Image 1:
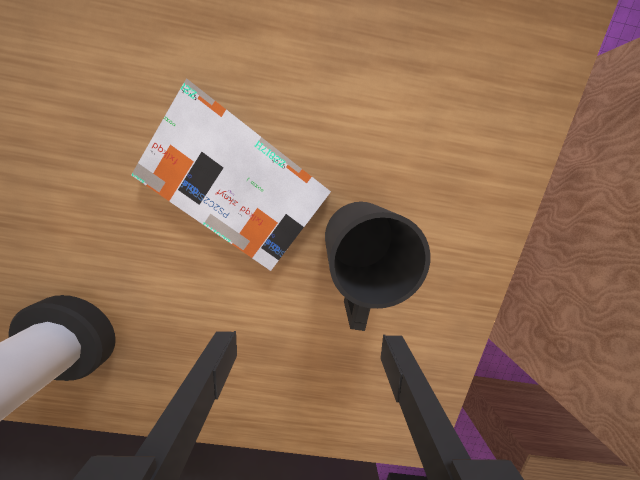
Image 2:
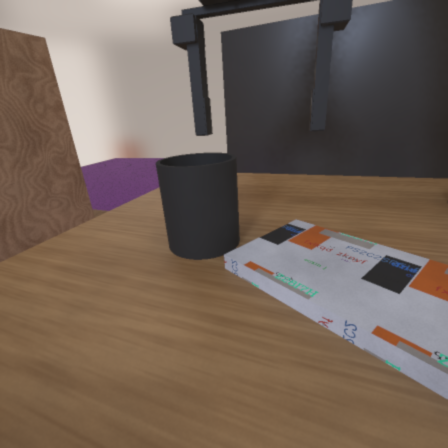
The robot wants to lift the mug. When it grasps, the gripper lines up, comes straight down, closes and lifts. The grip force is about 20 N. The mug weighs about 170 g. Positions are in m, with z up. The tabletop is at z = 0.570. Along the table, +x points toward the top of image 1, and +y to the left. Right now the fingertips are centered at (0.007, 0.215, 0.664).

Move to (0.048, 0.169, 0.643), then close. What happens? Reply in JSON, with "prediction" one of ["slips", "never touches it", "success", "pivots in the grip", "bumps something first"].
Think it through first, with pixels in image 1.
Open fingertips: (306, 273) and (441, 277)
Their height above the table: 0.073 m
Way in: clear.
The fingers overlap it by 0.007 m from their tips.
Width at the pads: 0.067 m
Once gripped, the pads press on it about 10° from head-on.
Weight: about 170 g
Center of mass: (364, 252), 0.005 m horizontally from the middle of where it's gripped
The pads can hold that.
Answer: {"prediction": "success"}

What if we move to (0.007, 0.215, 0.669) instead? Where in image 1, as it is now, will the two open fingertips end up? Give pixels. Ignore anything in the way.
(234, 347) and (383, 351)

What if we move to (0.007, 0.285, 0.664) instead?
(130, 344) and (277, 347)
